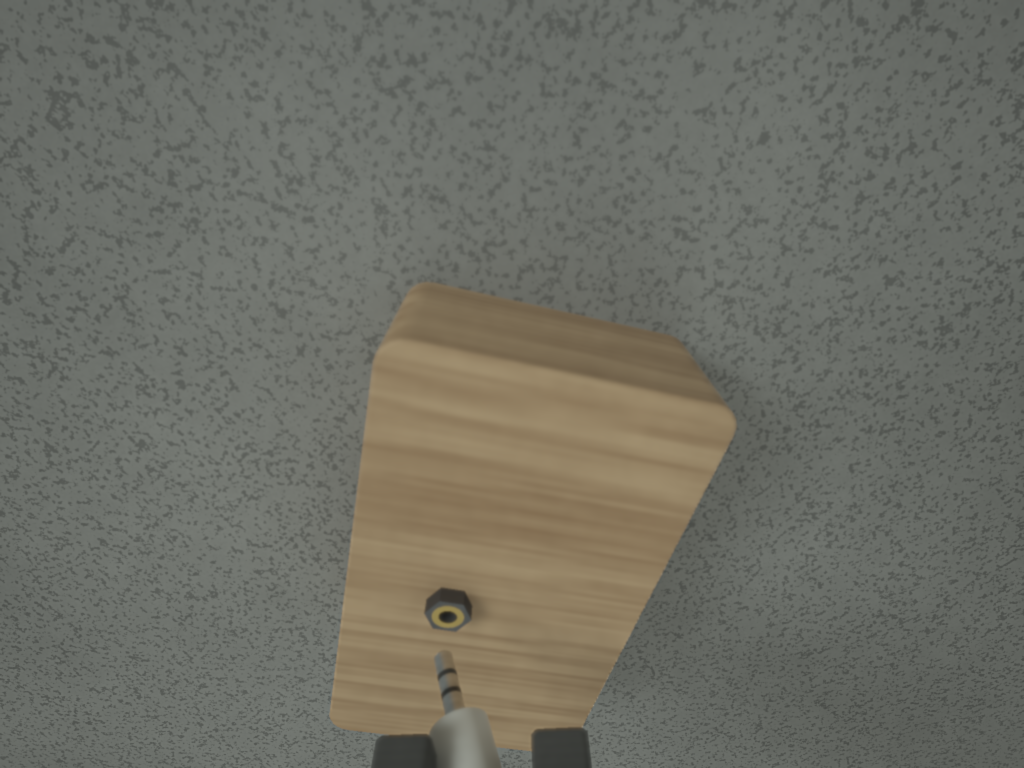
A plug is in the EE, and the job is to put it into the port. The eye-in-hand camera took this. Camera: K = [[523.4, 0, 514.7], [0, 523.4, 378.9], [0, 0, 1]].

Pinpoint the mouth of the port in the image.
[447, 616]

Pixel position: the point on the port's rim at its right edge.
[457, 617]

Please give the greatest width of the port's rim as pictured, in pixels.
19

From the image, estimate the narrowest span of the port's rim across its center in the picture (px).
13

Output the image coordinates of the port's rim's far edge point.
[447, 623]

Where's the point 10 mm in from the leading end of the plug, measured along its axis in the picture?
[453, 705]

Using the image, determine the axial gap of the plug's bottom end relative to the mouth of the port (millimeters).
9.2

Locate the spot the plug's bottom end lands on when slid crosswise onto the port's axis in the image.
[443, 658]

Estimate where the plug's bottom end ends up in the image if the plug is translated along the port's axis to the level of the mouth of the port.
[447, 612]

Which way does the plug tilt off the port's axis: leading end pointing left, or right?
Left

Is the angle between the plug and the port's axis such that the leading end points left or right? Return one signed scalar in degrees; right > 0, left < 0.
-17

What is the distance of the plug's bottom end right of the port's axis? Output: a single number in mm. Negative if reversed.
-0.2

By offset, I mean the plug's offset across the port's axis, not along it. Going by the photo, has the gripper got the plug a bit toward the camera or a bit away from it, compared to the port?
A bit toward the camera, 1.2 mm.

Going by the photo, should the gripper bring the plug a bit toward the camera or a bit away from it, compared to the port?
A bit away from the camera, 1.2 mm.

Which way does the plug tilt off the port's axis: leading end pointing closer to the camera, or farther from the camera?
Farther

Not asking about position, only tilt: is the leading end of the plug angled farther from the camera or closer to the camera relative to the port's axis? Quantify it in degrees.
3° farther
